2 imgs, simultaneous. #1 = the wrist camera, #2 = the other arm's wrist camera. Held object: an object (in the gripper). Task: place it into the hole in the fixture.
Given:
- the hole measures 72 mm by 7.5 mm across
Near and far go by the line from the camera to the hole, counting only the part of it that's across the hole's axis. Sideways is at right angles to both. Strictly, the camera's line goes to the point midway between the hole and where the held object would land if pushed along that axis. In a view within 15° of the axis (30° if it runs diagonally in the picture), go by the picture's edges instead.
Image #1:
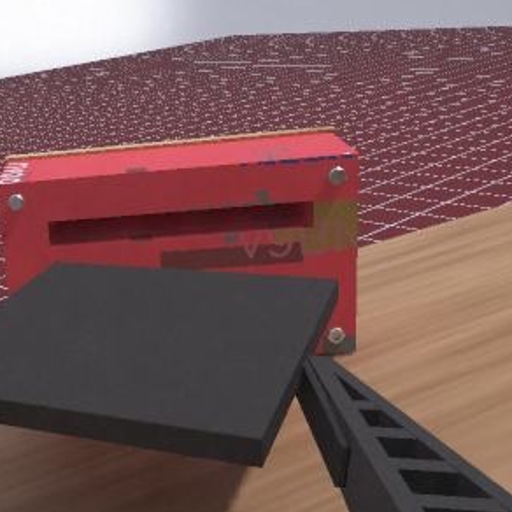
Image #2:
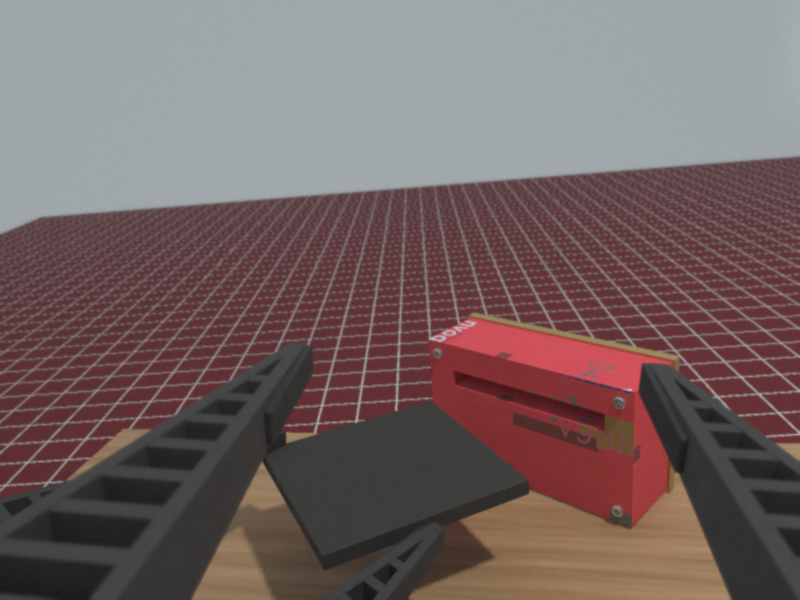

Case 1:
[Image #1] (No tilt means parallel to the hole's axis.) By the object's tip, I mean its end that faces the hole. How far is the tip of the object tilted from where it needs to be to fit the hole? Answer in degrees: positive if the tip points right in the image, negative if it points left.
+21°
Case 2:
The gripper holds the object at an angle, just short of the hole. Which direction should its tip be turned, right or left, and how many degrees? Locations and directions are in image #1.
Left, 21 degrees
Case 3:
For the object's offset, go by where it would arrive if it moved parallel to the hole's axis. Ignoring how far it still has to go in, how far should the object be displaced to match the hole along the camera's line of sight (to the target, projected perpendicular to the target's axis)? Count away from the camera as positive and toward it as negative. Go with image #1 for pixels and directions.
-4.7 mm
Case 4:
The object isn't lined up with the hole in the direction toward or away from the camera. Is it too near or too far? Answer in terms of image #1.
Too far
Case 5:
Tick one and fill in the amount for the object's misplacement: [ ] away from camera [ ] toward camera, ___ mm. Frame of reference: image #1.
Away from camera, 4.7 mm
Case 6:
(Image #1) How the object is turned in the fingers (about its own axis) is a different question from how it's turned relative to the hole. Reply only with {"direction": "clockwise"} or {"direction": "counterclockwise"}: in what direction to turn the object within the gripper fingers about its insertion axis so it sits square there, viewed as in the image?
{"direction": "clockwise"}
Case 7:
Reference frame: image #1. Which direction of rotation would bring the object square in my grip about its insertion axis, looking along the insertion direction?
Clockwise
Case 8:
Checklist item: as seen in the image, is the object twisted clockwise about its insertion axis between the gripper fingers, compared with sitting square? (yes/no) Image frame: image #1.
No
